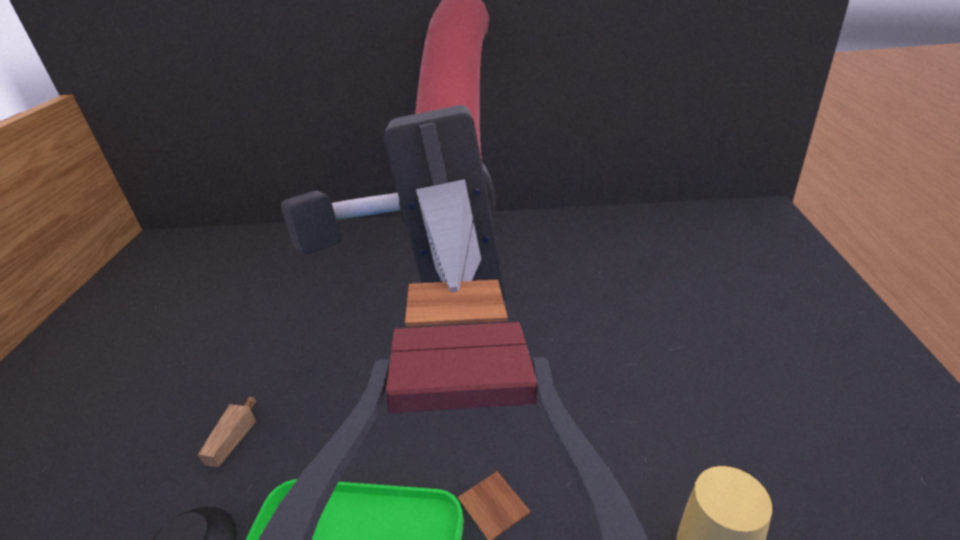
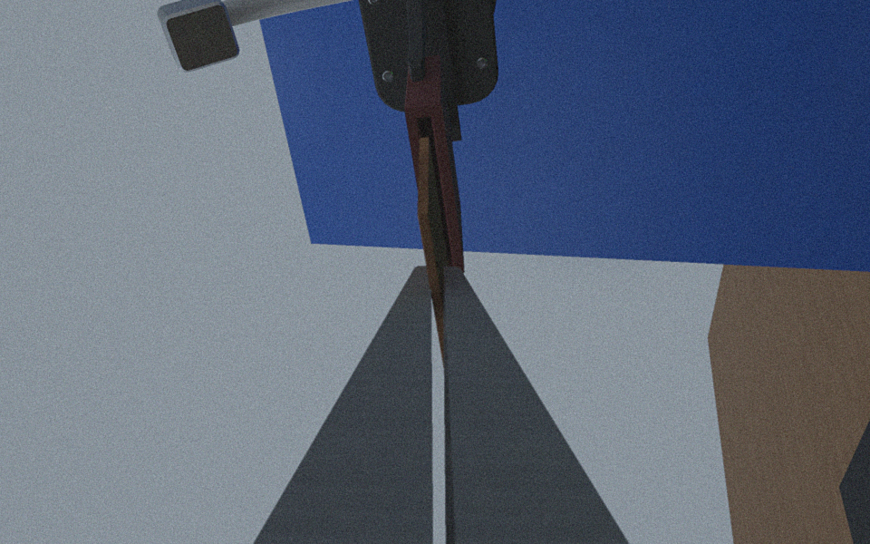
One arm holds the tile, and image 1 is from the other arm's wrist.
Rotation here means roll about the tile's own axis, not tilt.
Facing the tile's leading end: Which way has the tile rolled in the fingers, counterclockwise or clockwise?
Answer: Clockwise
